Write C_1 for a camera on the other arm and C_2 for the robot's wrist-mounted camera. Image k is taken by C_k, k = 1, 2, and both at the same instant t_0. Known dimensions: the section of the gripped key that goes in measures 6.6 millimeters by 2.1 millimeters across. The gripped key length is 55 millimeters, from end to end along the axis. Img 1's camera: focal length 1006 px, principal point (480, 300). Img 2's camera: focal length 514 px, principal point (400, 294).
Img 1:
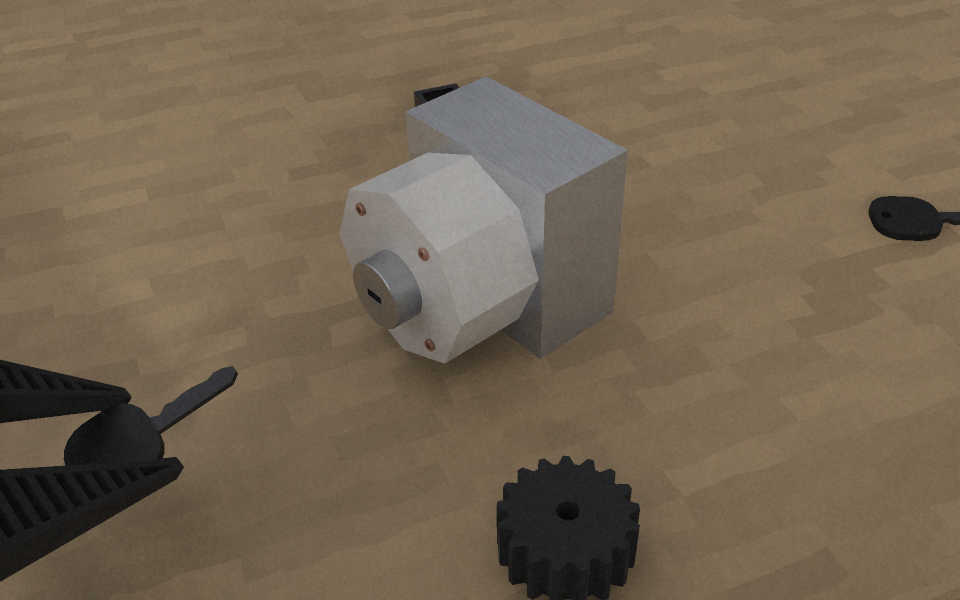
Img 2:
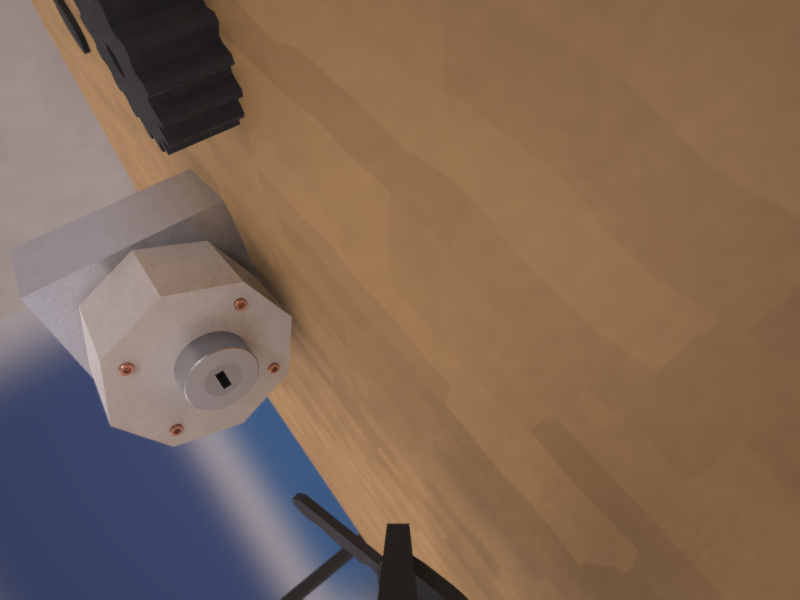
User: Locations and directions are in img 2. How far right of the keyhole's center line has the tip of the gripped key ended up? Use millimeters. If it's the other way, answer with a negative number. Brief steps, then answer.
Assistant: Tip at (295, 497), keyhole at (223, 379)
Gap along the axis ≈ 52.6 mm
Pushed straight in, it lands at (221, 380)
Its miss has a component of 2.4 px left
Scale that way ≈ 3.28 px/mm
Offset = 2.4 / 3.28 = 0.7 mm
Answer: -0.7
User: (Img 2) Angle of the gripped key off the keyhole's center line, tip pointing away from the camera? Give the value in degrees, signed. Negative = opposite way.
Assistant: -8
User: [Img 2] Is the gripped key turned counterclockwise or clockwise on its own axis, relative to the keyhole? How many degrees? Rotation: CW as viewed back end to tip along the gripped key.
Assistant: 12° clockwise
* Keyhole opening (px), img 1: (374, 296)
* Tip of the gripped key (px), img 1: (235, 369)
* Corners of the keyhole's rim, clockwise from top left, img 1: (367, 287), (381, 298), (381, 305), (368, 294)
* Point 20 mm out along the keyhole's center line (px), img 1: (324, 323)
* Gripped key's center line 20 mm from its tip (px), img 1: (178, 408)
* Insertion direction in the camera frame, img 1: [0.75, -0.44, 0.49]
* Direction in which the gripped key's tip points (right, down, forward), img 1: [0.80, -0.56, 0.22]
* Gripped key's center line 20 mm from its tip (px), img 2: (354, 545)
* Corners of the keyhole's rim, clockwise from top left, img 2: (214, 375), (223, 370), (231, 384), (223, 389)
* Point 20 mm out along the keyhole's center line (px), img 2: (247, 417)
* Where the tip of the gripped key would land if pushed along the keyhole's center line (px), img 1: (374, 294)
